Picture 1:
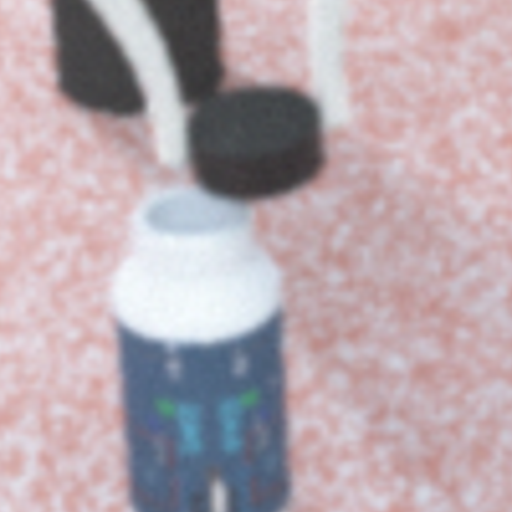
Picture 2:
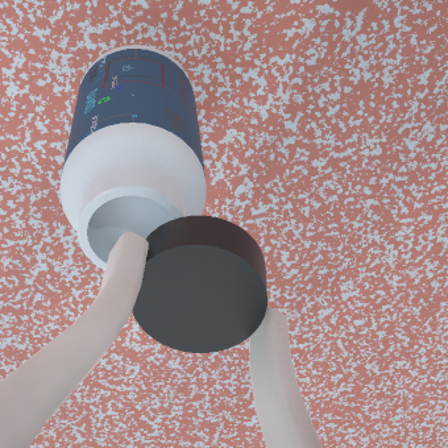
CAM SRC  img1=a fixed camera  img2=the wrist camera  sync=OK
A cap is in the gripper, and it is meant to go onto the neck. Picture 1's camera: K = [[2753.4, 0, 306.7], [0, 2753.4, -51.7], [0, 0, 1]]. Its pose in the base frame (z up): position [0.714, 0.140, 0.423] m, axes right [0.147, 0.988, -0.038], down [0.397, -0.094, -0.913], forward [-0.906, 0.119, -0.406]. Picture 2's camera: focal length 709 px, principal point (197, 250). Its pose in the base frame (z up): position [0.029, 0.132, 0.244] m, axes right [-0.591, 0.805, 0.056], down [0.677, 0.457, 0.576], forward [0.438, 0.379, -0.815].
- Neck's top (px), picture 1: (192, 213)
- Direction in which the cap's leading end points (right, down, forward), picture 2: [0.05, -0.56, 0.82]
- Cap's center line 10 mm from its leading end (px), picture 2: (198, 293)

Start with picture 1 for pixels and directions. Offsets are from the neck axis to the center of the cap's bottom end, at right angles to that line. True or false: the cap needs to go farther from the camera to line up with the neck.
False

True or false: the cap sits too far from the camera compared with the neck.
True
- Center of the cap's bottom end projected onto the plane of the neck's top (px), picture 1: (260, 195)

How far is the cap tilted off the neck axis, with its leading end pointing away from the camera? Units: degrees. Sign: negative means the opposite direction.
3
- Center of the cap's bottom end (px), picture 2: (200, 270)
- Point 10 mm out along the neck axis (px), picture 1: (190, 178)

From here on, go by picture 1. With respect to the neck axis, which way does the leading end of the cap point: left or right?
Right

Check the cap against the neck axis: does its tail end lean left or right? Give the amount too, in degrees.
5° left
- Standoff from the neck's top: 8.6 mm

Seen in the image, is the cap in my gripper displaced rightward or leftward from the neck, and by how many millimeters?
Rightward, 17.2 mm

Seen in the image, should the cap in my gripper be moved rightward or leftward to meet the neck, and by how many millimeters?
Leftward, 17.2 mm
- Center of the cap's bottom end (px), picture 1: (259, 165)
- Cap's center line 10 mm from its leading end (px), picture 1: (254, 131)
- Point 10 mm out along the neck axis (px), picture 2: (131, 256)
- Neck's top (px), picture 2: (132, 234)
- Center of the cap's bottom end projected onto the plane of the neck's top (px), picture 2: (198, 251)
